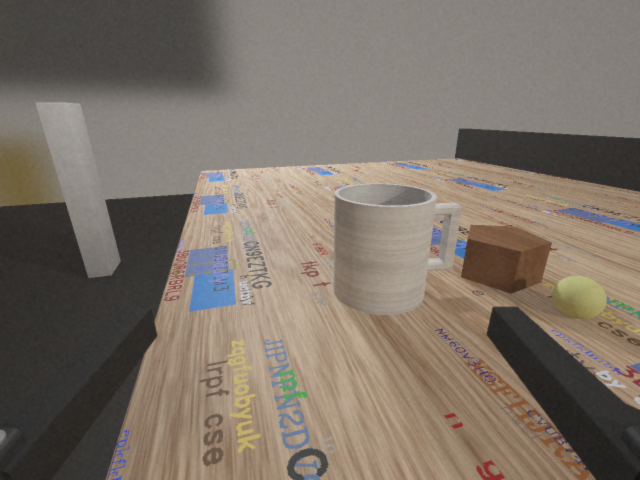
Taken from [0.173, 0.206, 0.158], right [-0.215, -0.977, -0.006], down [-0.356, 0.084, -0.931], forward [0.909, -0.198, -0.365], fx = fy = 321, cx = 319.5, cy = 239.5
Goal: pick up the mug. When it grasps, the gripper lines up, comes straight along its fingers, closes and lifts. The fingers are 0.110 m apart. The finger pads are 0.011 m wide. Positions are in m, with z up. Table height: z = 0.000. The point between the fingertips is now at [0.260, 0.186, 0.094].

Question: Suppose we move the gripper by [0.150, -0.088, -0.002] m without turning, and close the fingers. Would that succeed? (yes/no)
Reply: yes

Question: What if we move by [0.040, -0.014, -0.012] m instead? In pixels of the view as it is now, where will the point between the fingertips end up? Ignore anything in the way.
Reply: [332, 289]

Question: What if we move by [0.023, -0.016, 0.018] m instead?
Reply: [349, 242]

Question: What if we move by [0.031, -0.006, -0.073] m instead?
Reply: [321, 405]
